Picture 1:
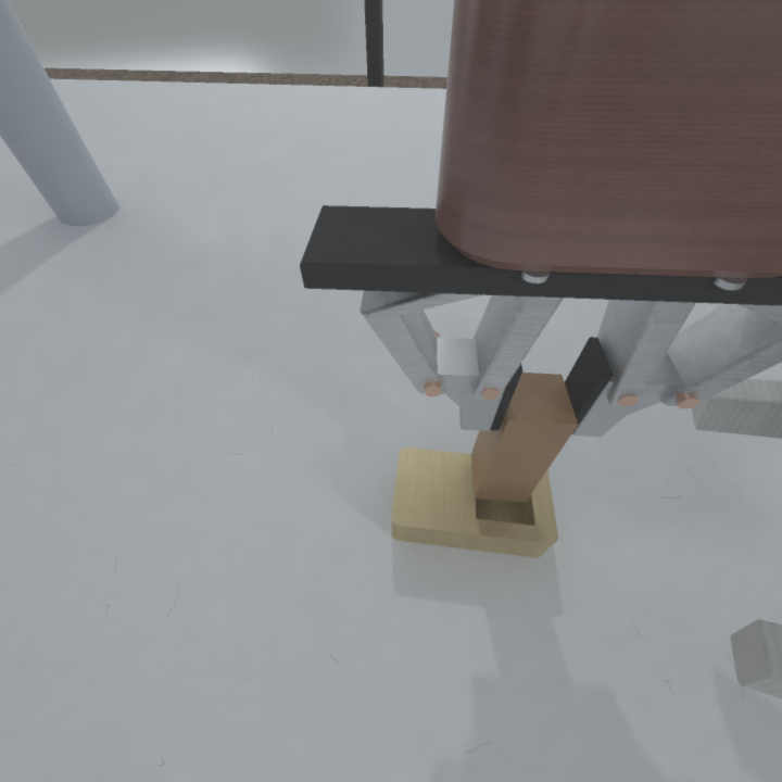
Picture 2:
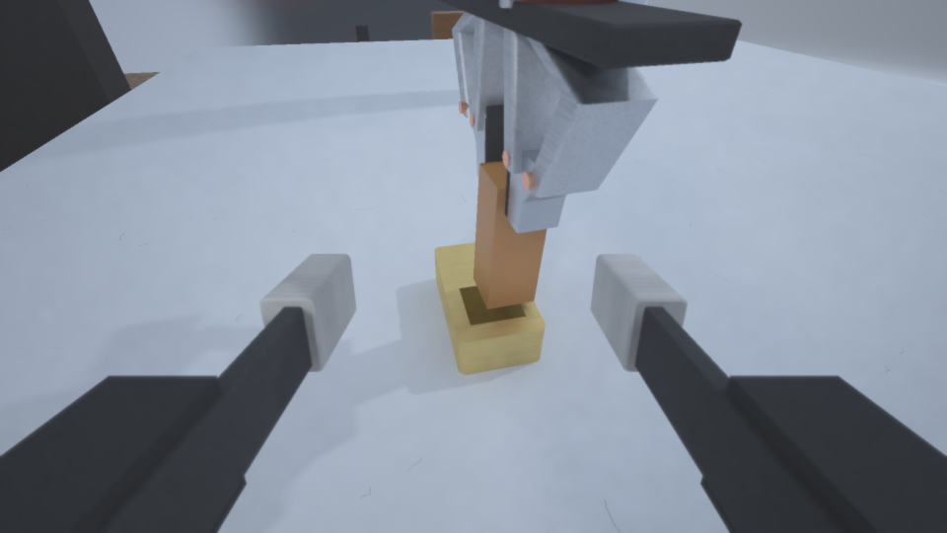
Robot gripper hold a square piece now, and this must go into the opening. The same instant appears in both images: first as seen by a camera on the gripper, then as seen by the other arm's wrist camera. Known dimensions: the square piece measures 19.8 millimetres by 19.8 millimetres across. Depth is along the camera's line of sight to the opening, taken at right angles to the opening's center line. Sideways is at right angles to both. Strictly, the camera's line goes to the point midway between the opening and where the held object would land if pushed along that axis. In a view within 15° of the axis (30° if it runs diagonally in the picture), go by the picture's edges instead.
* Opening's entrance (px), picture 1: [503, 494]
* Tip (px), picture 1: [497, 477]
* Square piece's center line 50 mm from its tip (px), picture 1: [534, 400]
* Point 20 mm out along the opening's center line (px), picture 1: [516, 472]
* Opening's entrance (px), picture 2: [491, 301]
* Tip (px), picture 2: [502, 289]
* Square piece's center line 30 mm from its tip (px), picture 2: [509, 227]
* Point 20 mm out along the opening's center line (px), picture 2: [492, 262]
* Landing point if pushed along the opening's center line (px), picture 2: [502, 295]
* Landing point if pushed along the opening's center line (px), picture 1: [495, 481]

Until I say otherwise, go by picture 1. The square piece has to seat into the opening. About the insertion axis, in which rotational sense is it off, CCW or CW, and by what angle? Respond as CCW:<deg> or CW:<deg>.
CCW:3

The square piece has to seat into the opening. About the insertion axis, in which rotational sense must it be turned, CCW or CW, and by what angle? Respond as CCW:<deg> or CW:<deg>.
CW:3

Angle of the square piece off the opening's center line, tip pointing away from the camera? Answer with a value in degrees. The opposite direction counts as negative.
-2

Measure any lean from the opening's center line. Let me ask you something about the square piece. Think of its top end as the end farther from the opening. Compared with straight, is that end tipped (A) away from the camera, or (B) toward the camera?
A

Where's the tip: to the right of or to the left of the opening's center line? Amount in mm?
Left, 5.2 mm

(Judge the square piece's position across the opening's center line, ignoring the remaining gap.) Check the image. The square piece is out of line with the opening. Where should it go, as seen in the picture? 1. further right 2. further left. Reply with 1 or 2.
1

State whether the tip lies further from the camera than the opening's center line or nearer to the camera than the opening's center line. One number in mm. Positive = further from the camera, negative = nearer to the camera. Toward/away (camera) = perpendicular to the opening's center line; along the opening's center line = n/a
3.7

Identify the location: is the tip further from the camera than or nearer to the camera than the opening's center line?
Further

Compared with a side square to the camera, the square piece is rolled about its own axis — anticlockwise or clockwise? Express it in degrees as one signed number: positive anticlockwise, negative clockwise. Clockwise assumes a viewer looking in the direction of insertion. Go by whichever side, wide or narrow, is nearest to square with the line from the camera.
28

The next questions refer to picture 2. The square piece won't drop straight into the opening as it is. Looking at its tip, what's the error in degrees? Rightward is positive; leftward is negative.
-2°
